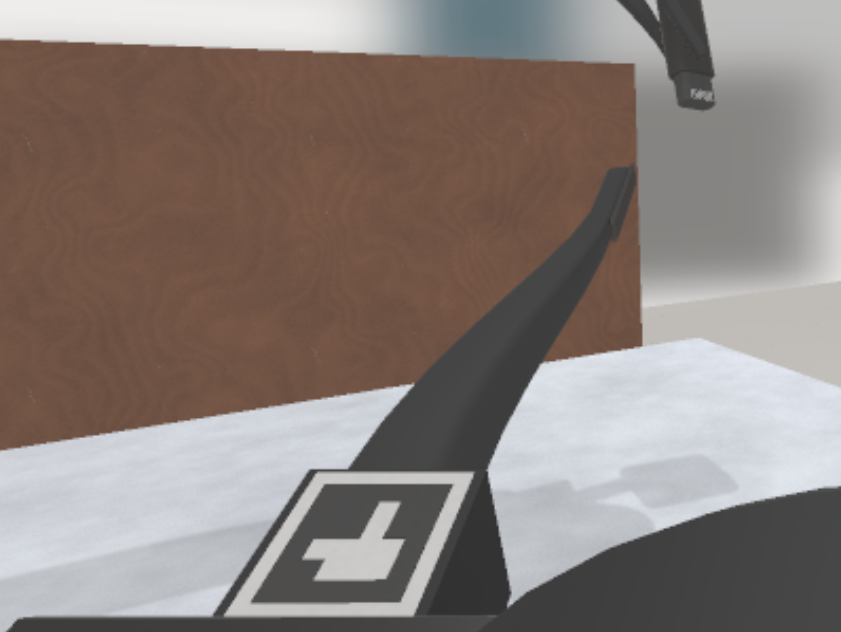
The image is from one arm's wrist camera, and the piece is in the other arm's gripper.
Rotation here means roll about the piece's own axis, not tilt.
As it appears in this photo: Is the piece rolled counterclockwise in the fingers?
No
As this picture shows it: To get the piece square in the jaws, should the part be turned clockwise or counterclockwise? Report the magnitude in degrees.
Counterclockwise, 18°
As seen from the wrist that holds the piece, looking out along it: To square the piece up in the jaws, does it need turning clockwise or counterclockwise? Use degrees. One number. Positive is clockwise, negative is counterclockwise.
+18
